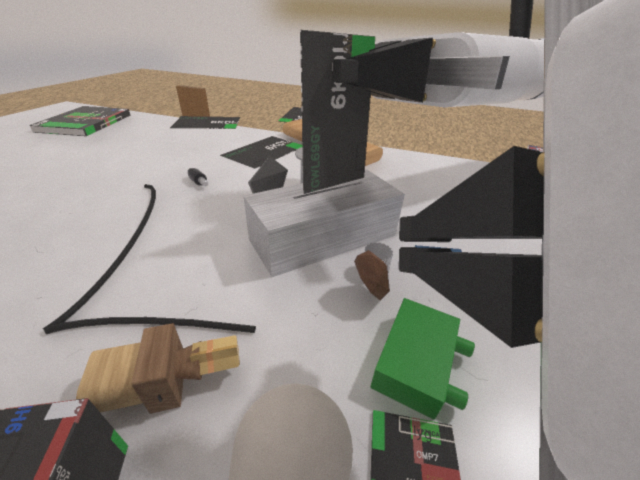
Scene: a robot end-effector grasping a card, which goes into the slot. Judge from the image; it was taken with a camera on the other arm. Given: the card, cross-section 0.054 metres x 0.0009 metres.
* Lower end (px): [335, 185]
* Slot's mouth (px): [329, 189]
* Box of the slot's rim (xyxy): [294, 182, 361, 198]
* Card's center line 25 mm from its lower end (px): [337, 147]
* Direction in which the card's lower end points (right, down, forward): [-0.01, 0.87, 0.49]
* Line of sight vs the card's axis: 71 degrees
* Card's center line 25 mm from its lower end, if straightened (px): [338, 149]
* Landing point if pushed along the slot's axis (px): [335, 190]
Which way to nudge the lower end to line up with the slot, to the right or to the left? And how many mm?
4 mm left
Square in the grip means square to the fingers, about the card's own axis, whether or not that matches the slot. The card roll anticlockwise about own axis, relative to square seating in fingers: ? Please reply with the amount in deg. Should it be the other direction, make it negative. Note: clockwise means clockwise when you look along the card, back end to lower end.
9
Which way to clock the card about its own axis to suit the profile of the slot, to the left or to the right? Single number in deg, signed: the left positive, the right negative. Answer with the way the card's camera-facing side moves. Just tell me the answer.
9
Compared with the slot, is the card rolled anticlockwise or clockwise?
Anticlockwise
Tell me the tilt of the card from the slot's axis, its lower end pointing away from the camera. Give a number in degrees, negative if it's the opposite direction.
-8
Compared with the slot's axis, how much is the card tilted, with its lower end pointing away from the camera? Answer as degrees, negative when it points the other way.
-8
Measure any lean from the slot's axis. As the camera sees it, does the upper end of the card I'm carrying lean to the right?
No
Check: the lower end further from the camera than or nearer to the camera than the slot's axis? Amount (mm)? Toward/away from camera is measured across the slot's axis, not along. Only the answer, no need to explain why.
1 mm nearer
